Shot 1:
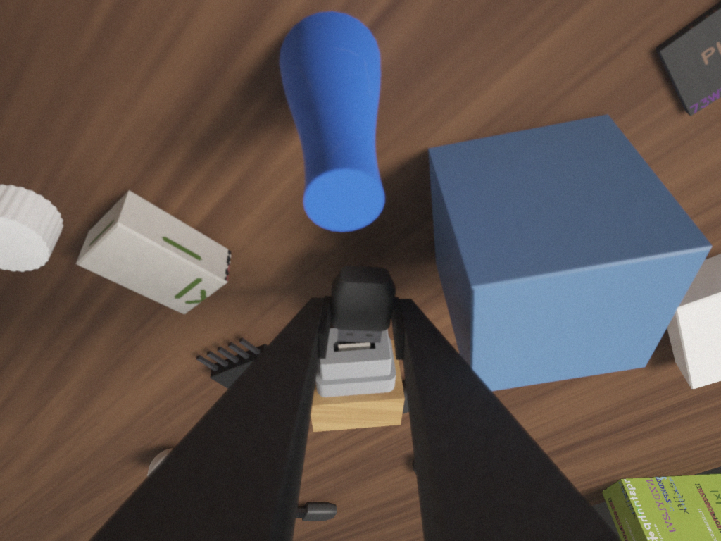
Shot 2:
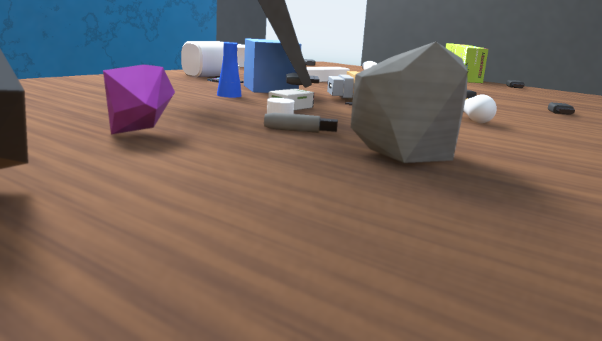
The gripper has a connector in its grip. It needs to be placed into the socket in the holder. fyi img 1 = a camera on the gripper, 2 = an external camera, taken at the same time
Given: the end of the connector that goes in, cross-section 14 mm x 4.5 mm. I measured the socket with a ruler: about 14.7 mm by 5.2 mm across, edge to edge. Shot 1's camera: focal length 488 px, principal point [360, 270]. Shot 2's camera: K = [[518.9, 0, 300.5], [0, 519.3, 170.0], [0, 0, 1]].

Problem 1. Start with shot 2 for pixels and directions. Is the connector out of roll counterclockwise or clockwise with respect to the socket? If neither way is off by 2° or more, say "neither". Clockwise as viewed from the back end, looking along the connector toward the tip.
clockwise

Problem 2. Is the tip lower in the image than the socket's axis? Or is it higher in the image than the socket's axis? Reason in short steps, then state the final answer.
Tip at [318, 79], socket at [330, 85]
Gap along the axis ≈ 11.5 mm
Pushed straight in, it lands at [330, 80]
Its miss has a component of 5.2 px up in the image
Scale that way ≈ 1.07 px/mm
Offset = 5.2 / 1.07 = 4.9 mm
Answer: higher

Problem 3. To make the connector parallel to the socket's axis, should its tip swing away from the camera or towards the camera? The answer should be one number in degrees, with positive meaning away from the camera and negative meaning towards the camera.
3
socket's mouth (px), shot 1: [354, 344]
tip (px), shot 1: [358, 336]
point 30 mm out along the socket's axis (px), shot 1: [353, 290]
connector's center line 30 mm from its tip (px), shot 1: [364, 276]
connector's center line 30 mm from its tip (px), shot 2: [286, 78]
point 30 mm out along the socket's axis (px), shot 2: [299, 84]
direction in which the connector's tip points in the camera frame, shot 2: [1.00, 0.03, 0.09]
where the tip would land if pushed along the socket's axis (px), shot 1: [358, 355]
